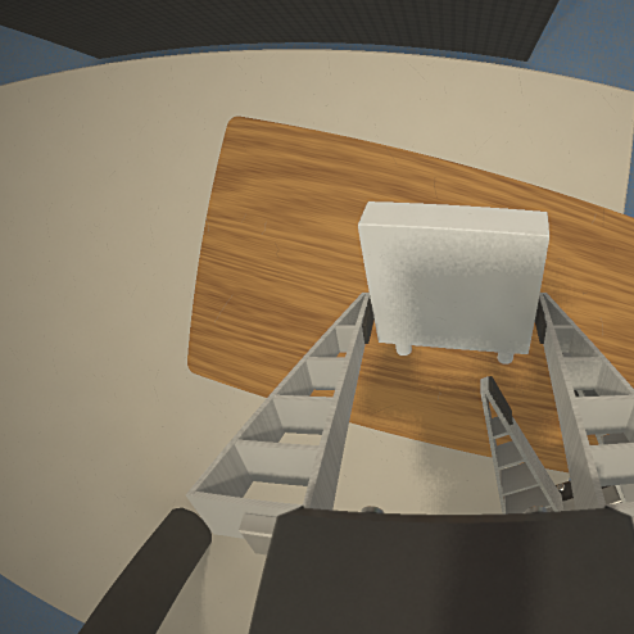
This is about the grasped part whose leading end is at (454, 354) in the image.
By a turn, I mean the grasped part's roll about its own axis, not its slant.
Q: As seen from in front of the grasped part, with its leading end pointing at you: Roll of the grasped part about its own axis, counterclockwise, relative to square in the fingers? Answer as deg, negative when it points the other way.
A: 5.9
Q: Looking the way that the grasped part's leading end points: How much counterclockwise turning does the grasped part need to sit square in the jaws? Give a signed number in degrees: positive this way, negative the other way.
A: 5.9
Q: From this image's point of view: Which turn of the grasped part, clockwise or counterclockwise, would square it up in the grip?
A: counterclockwise
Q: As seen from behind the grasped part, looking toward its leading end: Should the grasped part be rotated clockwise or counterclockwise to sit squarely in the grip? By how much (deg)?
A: 5.9° counterclockwise
